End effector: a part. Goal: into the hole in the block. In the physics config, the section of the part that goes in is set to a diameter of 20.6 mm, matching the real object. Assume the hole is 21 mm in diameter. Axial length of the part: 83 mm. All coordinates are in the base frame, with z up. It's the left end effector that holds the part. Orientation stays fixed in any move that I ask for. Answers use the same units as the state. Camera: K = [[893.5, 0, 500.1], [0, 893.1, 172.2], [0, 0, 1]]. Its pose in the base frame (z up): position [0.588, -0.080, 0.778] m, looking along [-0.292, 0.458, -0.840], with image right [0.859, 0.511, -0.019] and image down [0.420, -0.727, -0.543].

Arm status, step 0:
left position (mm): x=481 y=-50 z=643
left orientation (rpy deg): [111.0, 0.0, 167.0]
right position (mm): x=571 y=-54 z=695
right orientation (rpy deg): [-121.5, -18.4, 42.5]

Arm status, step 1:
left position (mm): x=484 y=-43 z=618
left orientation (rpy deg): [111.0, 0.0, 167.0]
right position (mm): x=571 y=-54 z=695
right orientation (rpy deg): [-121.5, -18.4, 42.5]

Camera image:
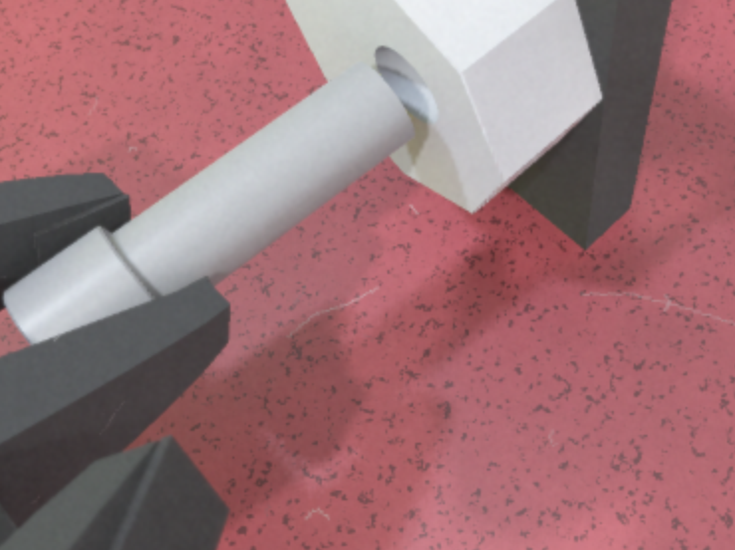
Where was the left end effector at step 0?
x=481 y=-50 z=643
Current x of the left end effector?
484
